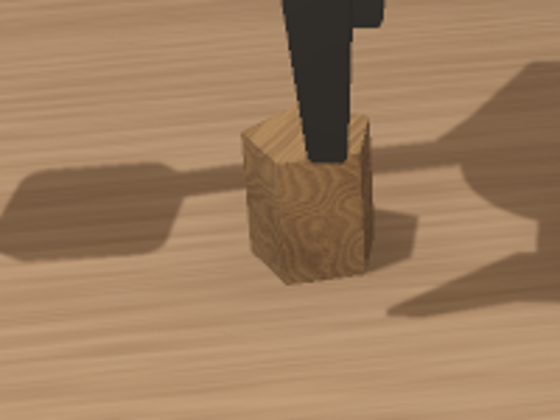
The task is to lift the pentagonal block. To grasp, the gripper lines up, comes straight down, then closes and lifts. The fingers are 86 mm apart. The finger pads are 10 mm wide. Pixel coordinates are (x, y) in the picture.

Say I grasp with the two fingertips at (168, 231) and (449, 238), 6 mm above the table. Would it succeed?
Yes
